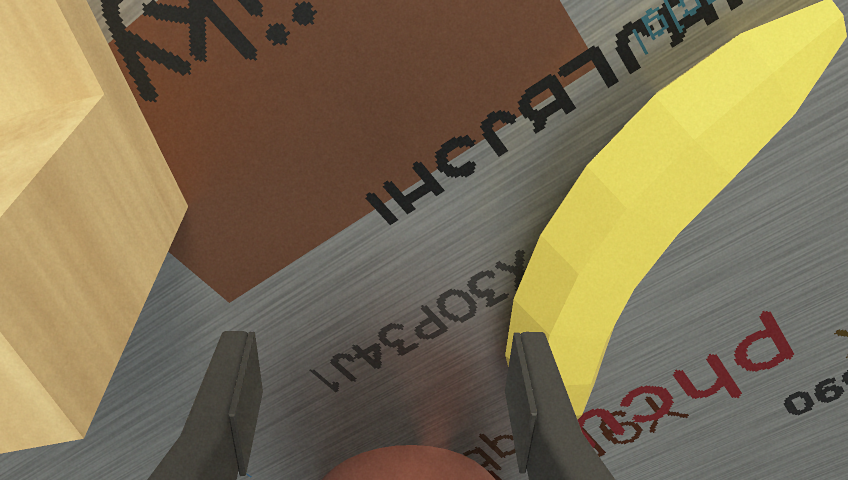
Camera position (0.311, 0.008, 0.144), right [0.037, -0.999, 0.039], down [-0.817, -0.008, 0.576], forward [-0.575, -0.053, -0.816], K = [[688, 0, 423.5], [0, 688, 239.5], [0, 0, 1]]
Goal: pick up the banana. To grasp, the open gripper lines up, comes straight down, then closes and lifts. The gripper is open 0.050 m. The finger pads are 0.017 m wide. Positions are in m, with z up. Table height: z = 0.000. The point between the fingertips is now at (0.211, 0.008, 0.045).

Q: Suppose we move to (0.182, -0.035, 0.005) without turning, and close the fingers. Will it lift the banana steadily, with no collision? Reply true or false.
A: true

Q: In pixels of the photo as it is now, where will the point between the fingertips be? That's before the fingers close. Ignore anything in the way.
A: (541, 334)

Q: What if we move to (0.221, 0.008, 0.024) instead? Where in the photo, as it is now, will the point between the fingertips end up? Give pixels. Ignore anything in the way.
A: (386, 261)

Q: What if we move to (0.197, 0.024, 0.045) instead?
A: (306, 410)

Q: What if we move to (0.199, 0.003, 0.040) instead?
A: (409, 383)
